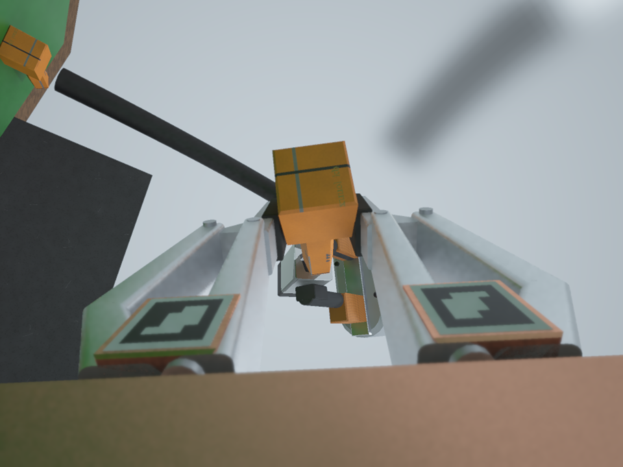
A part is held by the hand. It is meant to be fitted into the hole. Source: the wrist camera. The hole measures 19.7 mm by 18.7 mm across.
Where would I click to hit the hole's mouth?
(313, 260)
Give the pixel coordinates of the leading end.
(318, 262)
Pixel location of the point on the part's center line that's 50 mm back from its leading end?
(316, 230)
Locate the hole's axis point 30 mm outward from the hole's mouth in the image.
(329, 244)
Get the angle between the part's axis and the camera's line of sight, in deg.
18.4 degrees
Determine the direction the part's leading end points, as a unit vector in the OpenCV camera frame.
[0.05, 0.38, 0.92]
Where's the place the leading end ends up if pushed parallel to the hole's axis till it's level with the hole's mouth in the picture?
(311, 268)
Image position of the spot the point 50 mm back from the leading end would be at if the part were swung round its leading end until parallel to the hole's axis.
(351, 232)
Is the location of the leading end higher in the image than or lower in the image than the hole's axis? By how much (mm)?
lower, 6.1 mm
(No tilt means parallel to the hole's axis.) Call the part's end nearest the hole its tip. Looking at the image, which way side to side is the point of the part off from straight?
Right
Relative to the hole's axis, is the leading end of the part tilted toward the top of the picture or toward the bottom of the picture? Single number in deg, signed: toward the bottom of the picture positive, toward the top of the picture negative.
+0.4
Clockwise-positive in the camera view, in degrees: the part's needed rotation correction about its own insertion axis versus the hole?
4.7°
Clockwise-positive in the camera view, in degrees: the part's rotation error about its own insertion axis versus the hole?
-4.7°
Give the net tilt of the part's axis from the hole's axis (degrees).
19.8 degrees
